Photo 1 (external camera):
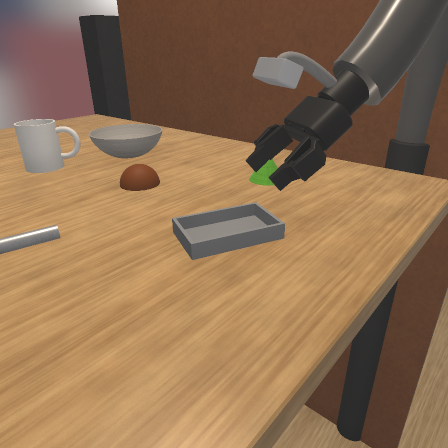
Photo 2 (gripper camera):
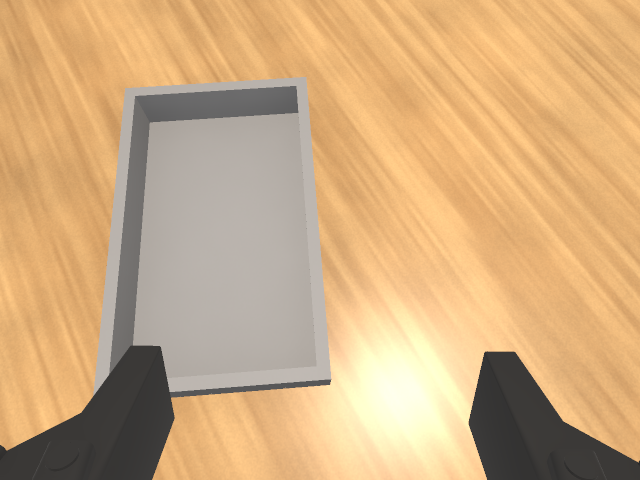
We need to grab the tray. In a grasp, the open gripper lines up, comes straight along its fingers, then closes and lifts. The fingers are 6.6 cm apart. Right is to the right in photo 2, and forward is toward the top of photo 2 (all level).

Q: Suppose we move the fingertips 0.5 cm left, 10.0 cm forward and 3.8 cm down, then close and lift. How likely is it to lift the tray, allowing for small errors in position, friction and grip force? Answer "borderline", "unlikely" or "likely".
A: likely

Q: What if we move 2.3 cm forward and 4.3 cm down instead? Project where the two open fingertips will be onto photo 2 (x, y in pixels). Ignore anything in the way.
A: (218, 320) and (424, 323)

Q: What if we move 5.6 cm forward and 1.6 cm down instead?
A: (208, 190) and (434, 193)

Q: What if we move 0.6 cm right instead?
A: (197, 384) and (504, 389)

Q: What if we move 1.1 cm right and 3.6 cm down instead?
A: (244, 395) and (475, 399)

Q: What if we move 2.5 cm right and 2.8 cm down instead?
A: (293, 393) and (537, 397)

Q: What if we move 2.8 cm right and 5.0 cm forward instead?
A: (302, 181) and (561, 184)
